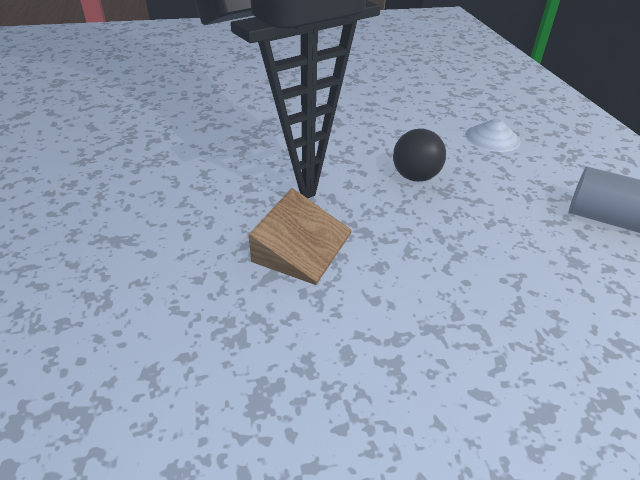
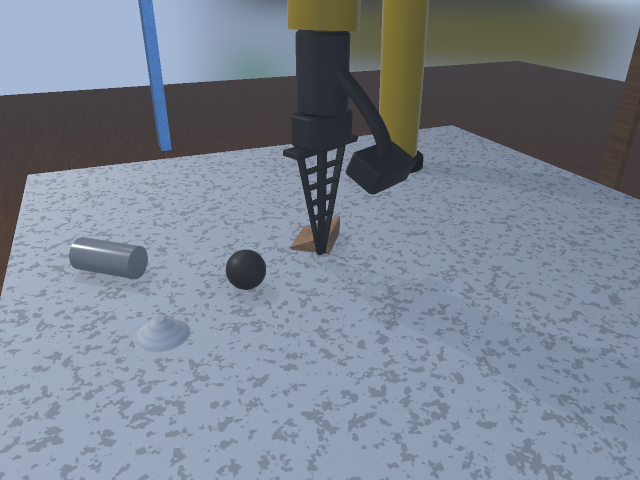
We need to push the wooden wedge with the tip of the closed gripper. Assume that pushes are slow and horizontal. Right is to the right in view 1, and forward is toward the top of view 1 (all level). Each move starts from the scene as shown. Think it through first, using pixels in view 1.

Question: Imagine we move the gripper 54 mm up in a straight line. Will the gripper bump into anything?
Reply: Path of the gripper's tip: (308, 196) to (308, 129)
Height above the table: 8 mm to 63 mm
Nothing is in the way.
Answer: No.

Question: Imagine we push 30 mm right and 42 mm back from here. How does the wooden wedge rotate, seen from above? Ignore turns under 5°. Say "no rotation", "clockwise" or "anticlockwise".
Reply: Center of mass: (294, 235)
Path: (308, 196) to (352, 234)
Looking along the push, its line passes 32 mm left of the center of mass.
Pushing on the left turns it clockwise.
Answer: clockwise

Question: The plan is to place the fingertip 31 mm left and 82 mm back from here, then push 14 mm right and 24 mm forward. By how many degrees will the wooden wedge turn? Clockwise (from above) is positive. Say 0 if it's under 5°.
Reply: Center of mass: (294, 235)
Path: (254, 275) to (280, 249)
The line of the push goes through the center of mass.
That leaves almost no lever to turn it.
Answer: 0

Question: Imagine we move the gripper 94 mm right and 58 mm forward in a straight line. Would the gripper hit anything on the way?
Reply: Path of the gripper's tip: (308, 196) to (424, 156)
Height above the table: 8 mm to 8 mm
After 69 mm, a finger hits the ball at (396, 147).
Answer: Yes

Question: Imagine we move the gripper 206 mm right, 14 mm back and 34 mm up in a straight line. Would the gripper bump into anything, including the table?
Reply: Path of the gripper's tip: (308, 196) to (615, 172)
Height above the table: 8 mm to 42 mm
Nothing is in the way.
Answer: No
